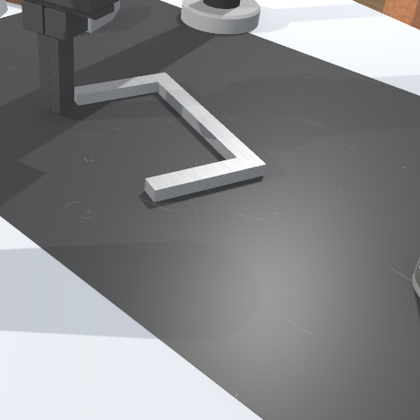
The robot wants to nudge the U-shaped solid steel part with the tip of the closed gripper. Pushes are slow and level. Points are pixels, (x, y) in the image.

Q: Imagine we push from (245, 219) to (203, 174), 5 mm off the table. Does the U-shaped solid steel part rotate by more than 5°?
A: No.
